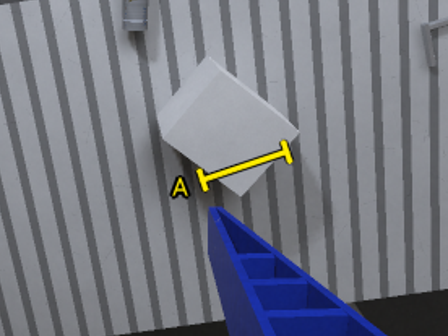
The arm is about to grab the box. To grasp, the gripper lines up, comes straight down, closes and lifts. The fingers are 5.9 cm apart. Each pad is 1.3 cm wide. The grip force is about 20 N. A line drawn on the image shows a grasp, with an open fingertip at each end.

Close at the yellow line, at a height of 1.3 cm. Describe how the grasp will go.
It slips out as the fingers close.
